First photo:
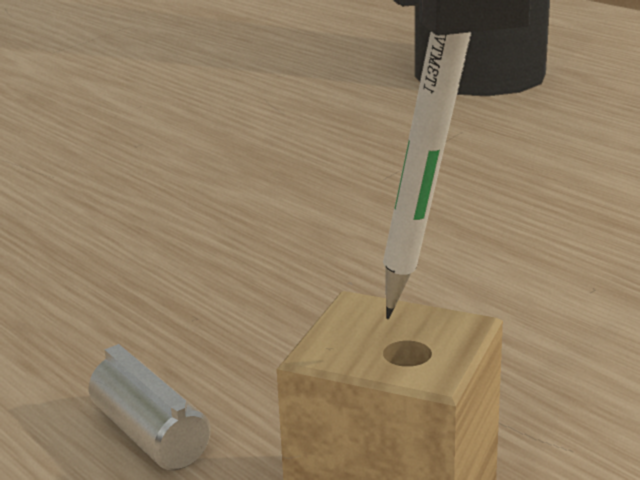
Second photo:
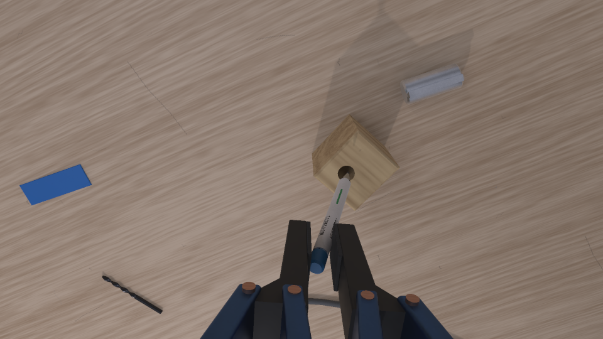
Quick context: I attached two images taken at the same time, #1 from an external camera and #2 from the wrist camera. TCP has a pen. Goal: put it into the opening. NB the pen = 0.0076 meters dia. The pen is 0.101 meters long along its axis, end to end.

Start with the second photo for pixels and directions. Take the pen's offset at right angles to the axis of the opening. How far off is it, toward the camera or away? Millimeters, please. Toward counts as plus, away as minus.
+4.6 mm

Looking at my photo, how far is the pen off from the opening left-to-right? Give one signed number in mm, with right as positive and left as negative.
+1.6 mm

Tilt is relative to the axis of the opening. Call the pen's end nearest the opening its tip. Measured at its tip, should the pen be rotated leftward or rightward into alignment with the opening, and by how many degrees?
Leftward, 15°
